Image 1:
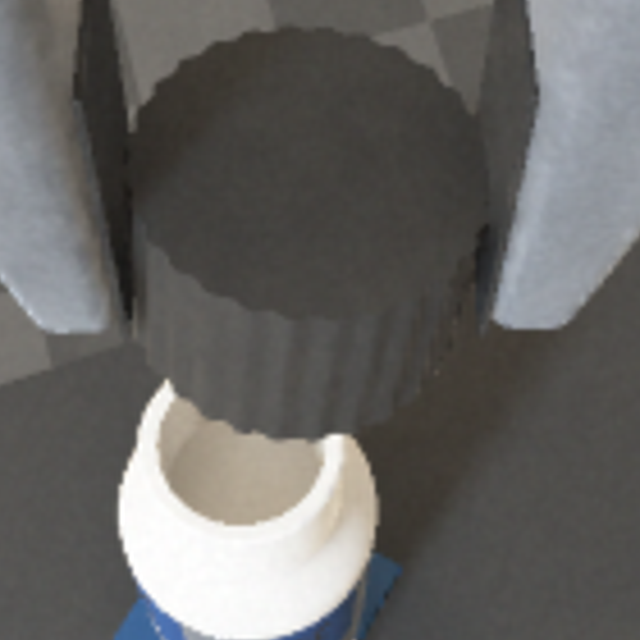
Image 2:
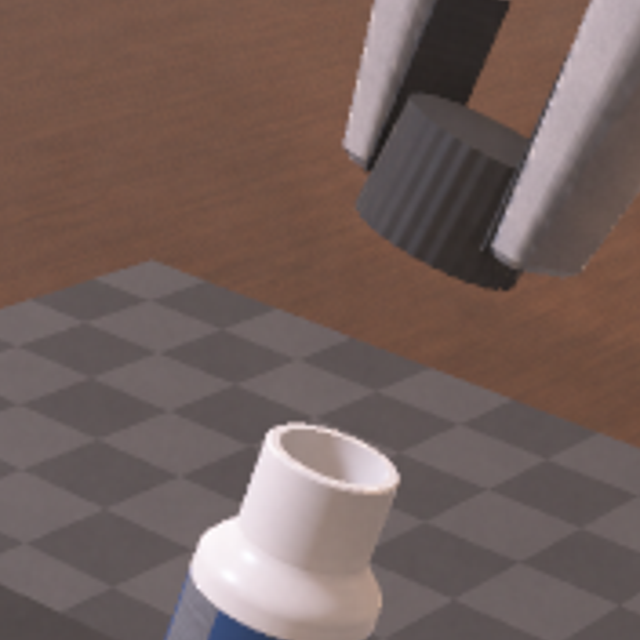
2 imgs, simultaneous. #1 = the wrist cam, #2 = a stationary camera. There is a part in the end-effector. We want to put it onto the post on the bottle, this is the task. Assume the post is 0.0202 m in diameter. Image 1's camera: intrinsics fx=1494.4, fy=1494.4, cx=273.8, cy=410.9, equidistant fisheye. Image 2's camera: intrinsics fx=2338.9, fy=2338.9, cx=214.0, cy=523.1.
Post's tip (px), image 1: [241, 444]
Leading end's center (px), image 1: [294, 296]
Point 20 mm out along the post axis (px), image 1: [233, 363]
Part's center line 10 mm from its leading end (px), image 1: [303, 218]
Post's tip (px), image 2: [334, 456]
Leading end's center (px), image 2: [435, 244]
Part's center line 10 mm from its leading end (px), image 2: [469, 179]
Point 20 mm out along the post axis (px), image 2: [380, 331]
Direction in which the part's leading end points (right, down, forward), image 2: [-0.43, 0.82, 0.38]
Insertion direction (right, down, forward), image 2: [-0.30, 0.86, 0.41]
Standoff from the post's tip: 35.8 mm
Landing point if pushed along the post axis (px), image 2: [348, 474]
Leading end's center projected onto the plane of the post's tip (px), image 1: [294, 457]
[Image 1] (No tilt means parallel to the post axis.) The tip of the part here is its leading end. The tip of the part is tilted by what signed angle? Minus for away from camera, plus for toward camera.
+6°
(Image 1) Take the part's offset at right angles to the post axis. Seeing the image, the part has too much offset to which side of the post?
The right
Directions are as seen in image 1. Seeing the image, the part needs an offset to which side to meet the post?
The left
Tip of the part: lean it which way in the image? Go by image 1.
Right
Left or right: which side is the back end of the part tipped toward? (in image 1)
Right
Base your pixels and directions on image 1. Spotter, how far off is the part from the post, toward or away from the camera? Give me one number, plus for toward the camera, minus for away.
+1.6 mm
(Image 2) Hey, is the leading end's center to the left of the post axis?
No
